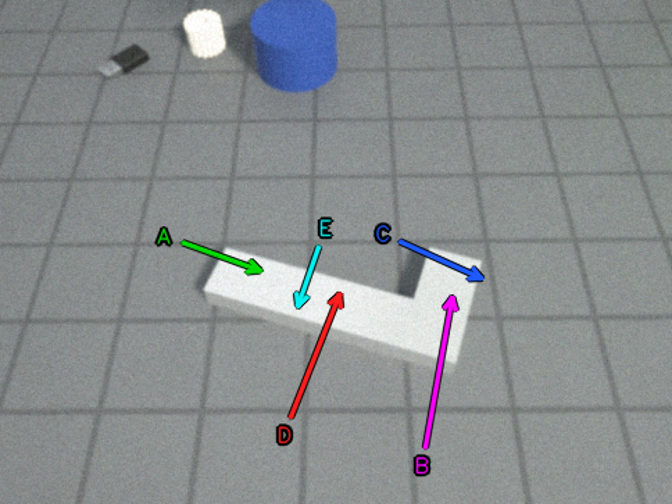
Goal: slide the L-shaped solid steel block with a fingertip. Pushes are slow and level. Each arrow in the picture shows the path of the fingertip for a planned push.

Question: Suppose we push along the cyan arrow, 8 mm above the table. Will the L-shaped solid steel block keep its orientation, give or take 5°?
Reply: No
